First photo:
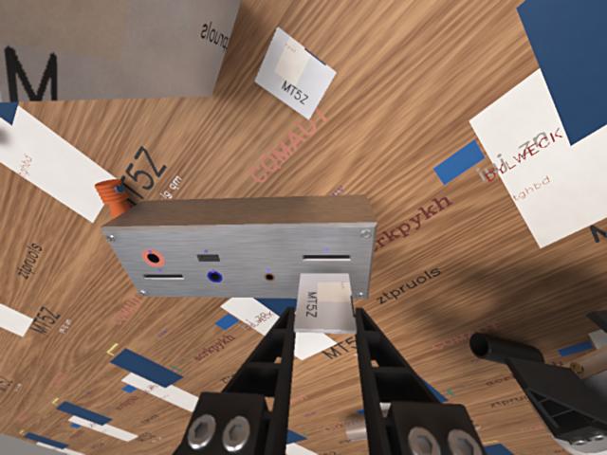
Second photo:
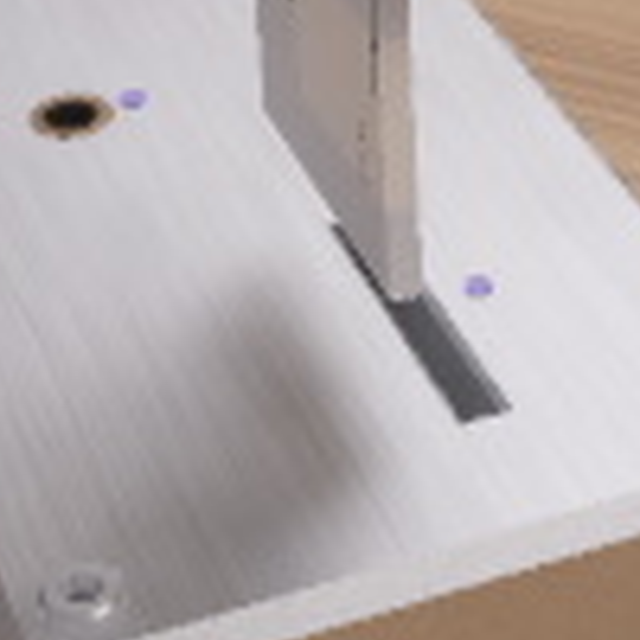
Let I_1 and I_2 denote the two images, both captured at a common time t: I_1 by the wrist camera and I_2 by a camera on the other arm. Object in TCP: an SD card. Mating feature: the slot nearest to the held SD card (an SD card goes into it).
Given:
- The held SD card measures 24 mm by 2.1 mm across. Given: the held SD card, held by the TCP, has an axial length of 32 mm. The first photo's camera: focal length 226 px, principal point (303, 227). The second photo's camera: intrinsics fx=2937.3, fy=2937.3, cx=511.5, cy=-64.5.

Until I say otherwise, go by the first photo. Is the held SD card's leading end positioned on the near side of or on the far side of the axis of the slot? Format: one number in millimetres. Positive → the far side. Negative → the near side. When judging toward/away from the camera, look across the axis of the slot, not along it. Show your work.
The first photo: leading end at (324, 274), slot at (326, 257)
The second photo: leading end at (339, 200), slot at (411, 307)
Let g be the gap along the axis, d the offset away from the first photo's camera, and s the offset to the right in the first photo
s ≈ -1.3 mm
In the first photo it looks 8.5 mm out along the axis: 0.62 g + 0.79 d + 0.01 s = 8.5
In the second photo it looks 7.0 mm out along the axis: 0.81 g - 0.2 d - 0.55 s = 7.0
Solving: g = 8.7 mm, d = 3.9 mm
=> 3.9

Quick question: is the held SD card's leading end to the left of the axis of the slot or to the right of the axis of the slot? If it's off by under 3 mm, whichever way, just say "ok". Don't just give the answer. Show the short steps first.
Leading end at (324, 274), slot at (326, 257)
Gap along the axis ≈ 8.7 mm
Pushed straight in, it lands at (324, 263)
Its miss has a component of 2.4 px left
Scale that way ≈ 1.88 px/mm
Offset = 2.4 / 1.88 = 1.3 mm
=> ok

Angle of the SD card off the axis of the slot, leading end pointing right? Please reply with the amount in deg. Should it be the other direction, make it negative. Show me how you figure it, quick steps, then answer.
Leading end at (324, 274)
30 mm back along its center line: (324, 327)
If it were straight, that would be at (325, 327)
The difference has a component of 0.2 px left
At about 2.56 px/mm, that's 0.2 / 2.56 = 0.1 mm
Its back end leans asin(0.1 / 30) = 0° that way
=> 0

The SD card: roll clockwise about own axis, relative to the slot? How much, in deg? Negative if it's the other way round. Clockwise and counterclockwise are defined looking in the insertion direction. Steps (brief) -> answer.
Across its leading end, its midline runs from (300, 274) to (348, 274)
Matched to the slot, that would run from (300, 274) to (348, 274)
So it's rolled about 0°
=> 0

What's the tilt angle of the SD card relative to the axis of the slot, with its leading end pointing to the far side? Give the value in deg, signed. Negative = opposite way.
0
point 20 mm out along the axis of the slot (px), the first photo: (327, 285)
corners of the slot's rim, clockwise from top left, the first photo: (303, 255), (350, 255), (349, 259), (303, 259)
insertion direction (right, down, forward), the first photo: [0.07, -0.51, 0.86]
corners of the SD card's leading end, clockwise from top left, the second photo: (264, 114), (293, 106), (423, 295), (391, 304)
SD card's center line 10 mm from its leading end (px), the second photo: (330, 64)
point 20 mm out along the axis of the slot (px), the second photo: (396, 42)
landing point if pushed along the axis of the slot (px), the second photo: (347, 312)

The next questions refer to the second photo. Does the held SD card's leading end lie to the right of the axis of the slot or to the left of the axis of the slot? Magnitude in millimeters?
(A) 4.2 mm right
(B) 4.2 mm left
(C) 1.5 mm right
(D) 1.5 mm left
B

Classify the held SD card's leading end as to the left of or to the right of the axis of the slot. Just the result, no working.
left
